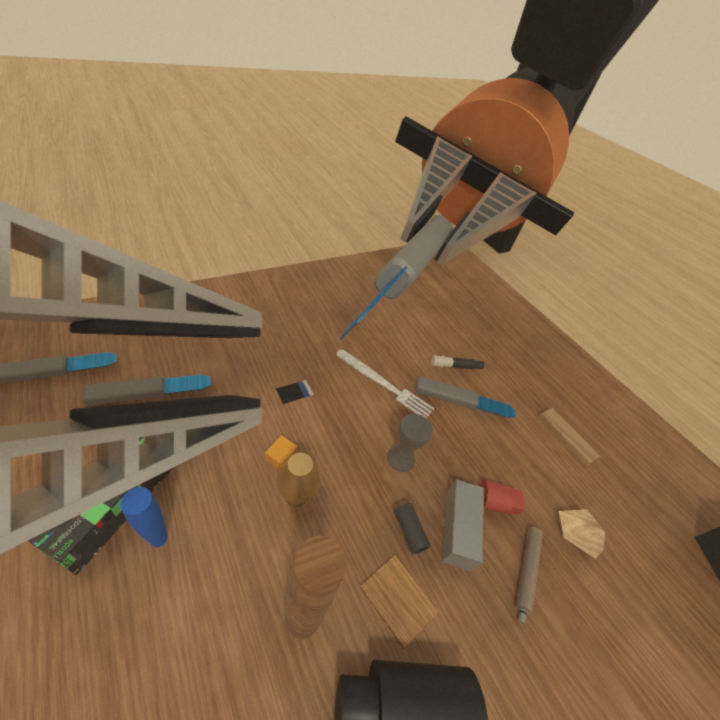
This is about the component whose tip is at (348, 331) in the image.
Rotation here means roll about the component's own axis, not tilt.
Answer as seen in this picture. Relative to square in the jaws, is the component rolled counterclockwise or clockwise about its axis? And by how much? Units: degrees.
clockwise, 14°

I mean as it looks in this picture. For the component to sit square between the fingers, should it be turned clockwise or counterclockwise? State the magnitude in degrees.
counterclockwise, 14°

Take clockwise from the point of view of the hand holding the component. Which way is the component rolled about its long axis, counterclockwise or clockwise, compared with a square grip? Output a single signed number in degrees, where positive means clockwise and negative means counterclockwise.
-14
